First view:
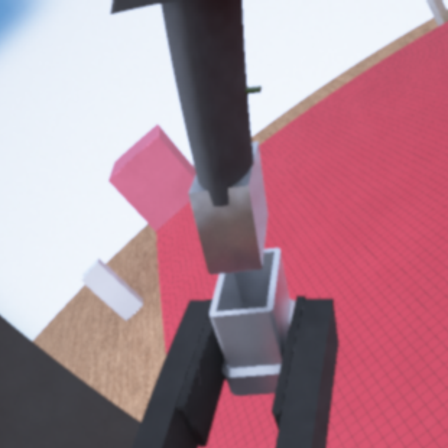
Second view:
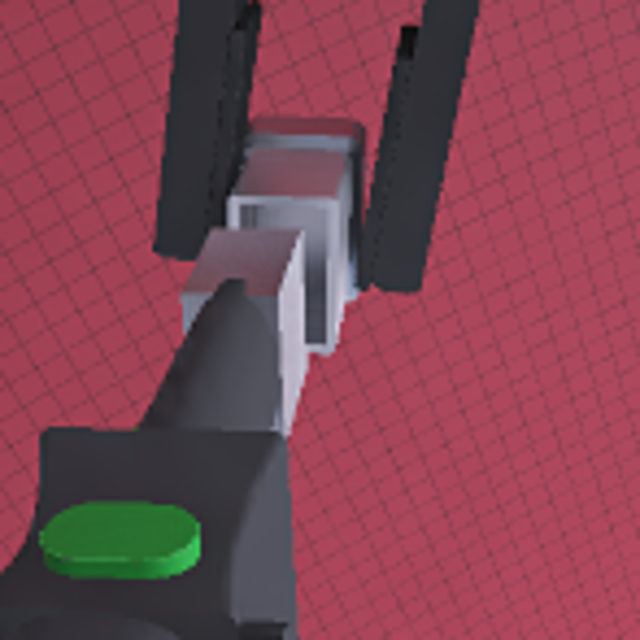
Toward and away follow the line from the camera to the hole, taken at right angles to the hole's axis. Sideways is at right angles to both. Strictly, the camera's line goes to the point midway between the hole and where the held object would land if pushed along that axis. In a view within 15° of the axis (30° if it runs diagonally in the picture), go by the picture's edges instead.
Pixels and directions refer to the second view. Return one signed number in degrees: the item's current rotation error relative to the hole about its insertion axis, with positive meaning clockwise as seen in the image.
-3

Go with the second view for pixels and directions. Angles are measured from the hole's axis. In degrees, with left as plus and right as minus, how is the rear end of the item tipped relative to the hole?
+2°

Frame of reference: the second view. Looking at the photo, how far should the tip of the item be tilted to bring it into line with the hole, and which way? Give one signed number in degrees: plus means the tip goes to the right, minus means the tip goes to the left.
-2°

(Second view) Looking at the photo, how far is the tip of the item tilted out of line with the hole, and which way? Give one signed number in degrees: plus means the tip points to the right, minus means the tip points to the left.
2°

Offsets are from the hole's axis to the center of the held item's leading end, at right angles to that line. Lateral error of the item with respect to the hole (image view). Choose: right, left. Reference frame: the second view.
Left

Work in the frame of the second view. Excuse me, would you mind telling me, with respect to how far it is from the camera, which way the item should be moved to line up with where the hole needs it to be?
Farther from the camera
